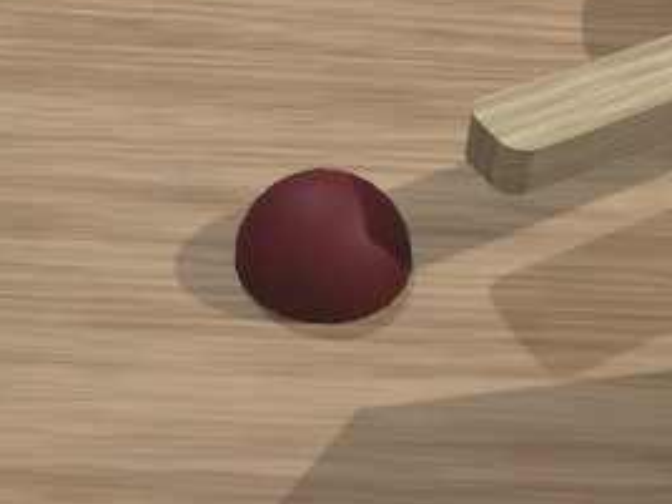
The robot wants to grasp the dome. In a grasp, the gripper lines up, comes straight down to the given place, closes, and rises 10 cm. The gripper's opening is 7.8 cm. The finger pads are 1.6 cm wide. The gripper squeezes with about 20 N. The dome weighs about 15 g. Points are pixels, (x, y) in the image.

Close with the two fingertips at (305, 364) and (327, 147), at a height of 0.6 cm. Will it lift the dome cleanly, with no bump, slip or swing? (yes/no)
yes
